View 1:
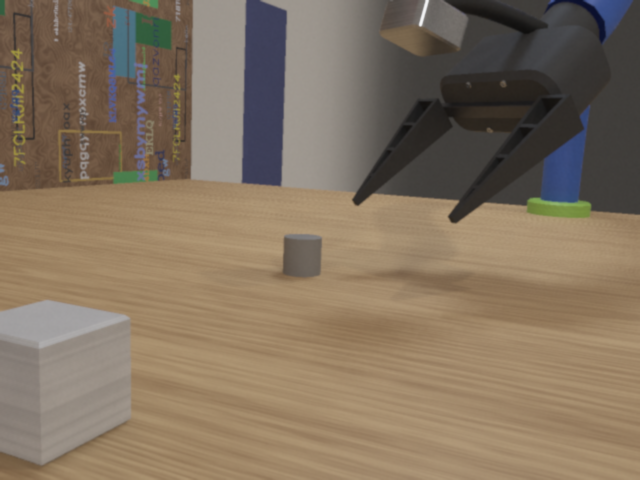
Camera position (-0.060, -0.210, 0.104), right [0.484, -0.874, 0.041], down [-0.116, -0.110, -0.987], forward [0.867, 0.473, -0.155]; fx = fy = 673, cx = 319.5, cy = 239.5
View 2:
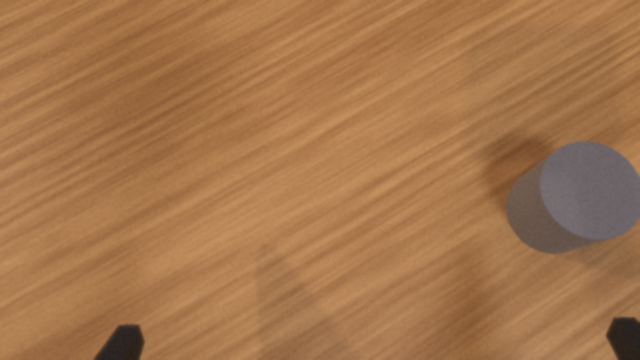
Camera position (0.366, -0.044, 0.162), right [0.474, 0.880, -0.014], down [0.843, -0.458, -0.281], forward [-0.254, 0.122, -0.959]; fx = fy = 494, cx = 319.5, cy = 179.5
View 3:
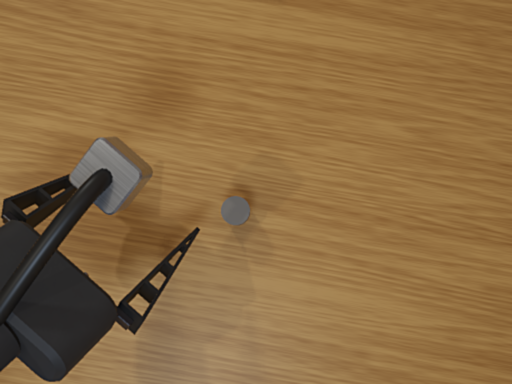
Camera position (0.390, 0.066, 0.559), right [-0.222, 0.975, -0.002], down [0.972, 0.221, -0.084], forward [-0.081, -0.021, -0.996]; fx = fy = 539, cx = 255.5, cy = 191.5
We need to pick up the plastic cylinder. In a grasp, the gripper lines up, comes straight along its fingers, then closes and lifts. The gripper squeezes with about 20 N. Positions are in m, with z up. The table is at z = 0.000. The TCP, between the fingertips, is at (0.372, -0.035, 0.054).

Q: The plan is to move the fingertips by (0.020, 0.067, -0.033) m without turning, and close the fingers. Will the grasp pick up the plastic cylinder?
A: No

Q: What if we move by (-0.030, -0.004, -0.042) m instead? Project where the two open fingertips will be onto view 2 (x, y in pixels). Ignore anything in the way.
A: (139, 246) and (460, 241)
